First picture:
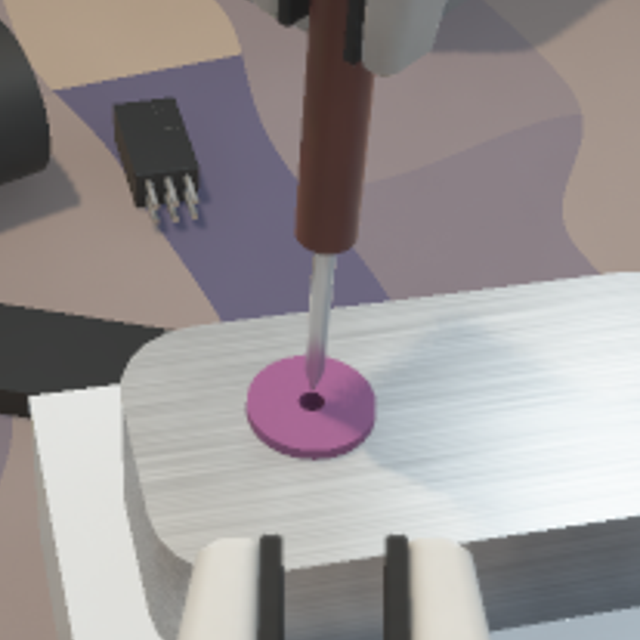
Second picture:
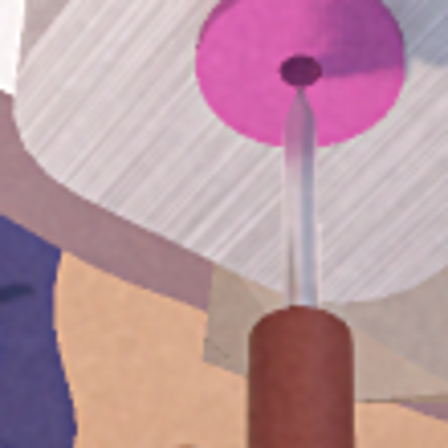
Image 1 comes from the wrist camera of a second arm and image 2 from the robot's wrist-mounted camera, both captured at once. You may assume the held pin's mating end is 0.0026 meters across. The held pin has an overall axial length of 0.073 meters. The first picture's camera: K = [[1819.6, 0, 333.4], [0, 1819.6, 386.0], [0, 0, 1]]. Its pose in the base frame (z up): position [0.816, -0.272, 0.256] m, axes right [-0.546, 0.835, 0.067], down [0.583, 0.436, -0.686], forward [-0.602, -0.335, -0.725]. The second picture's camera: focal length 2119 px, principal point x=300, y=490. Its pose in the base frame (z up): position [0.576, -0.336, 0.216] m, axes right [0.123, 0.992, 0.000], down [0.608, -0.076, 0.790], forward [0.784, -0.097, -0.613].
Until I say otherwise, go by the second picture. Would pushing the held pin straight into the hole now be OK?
Yes. It's lined up and straight, so slide it straight in.
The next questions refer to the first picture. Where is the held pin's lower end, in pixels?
x=312, y=389
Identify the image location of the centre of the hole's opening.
x=311, y=401
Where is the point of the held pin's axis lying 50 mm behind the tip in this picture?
x=341, y=55
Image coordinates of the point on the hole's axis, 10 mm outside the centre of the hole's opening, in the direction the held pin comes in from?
x=316, y=344
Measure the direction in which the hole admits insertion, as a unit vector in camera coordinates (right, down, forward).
[-0.07, 0.69, 0.72]
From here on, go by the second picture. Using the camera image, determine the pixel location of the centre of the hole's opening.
x=300, y=71
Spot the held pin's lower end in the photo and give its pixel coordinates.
x=300, y=89
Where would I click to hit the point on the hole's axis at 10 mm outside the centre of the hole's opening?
x=300, y=162
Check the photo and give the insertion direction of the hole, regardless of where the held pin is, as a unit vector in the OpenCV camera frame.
[0.00, -0.79, 0.61]
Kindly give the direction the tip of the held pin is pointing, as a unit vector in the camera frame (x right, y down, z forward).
[0.00, -0.79, 0.61]
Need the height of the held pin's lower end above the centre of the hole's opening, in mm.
2.1 mm
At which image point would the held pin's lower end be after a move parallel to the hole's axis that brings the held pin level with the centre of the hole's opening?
x=300, y=70
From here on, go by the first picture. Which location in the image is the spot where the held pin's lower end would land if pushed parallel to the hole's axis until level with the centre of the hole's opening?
x=311, y=401
